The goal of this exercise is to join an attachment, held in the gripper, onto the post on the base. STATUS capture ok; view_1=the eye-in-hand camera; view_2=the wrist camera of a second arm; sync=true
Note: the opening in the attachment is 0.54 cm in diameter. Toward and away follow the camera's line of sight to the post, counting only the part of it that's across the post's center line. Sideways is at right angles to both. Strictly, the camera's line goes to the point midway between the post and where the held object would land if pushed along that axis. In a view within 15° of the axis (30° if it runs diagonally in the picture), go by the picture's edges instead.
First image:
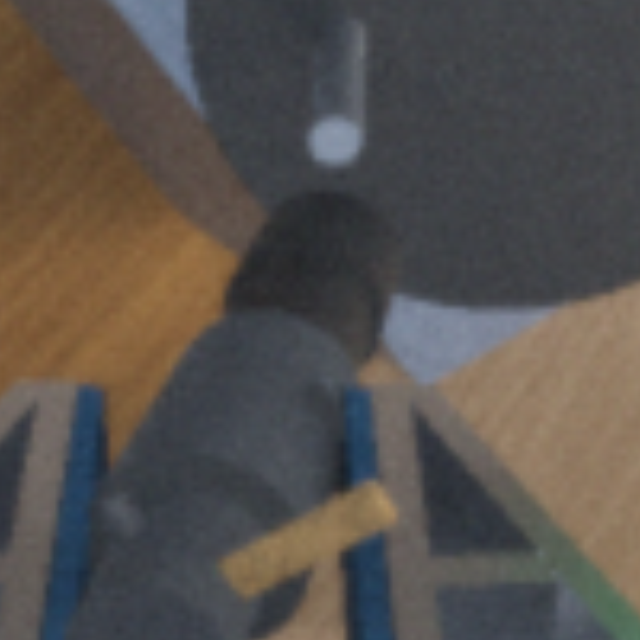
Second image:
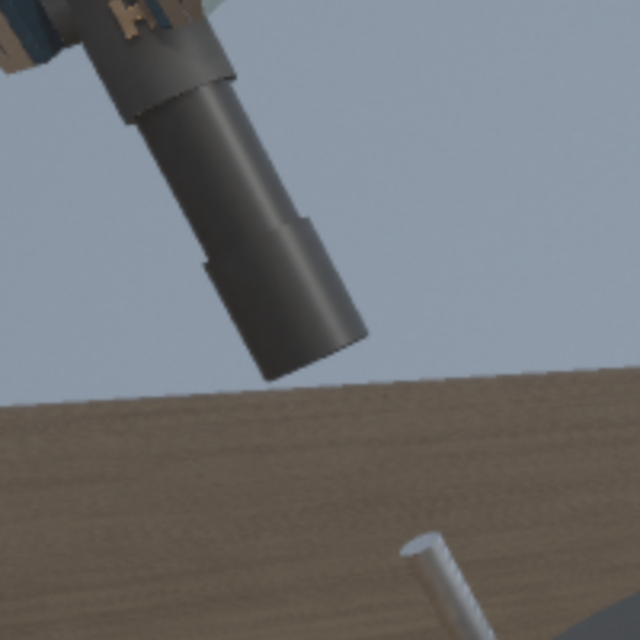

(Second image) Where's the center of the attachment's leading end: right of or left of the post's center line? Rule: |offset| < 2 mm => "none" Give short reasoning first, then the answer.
Leading end at x=318, y=359, post at x=419, y=543
Gap along the axis ≈ 24.2 mm
Pushed straight on, it lands at x=420, y=543
Its miss has a component of 0.2 px right
Scale that way ≈ 8.84 px/mm
Offset = 0.2 / 8.84 = 0.0 mm
Answer: none
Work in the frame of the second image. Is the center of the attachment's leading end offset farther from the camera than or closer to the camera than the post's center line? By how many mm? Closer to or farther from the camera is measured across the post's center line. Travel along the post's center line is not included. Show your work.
The second image: leading end at x=318, y=359, post at x=419, y=543
The first image: leading end at x=327, y=259, post at x=335, y=141
Let g be the gap along the axis, d the offset away from the second image's camera, and s the offset to the right in the second image
s ≈ 0.0 mm
In the second image it looks 22.8 mm out along the axis: 0.94 g + 0.33 d = 22.8
In the first image it looks 10.0 mm out along the axis: 0.41 g - 0.72 d - 0.56 s = 10.0
Solving: g = 24.3 mm, d = -0.1 mm
Answer: 0.1 mm closer
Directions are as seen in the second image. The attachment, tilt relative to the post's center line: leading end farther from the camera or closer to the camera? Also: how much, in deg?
12° closer
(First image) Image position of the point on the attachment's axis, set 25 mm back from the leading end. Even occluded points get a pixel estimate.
x=278, y=370
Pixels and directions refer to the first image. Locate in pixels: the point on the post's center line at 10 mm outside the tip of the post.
x=332, y=186
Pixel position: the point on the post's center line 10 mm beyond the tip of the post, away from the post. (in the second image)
x=379, y=469
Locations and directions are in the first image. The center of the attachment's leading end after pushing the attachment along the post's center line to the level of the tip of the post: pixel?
x=335, y=141
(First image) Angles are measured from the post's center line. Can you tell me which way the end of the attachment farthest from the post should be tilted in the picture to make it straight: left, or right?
Right
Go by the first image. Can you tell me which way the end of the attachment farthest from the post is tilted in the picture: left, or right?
Left
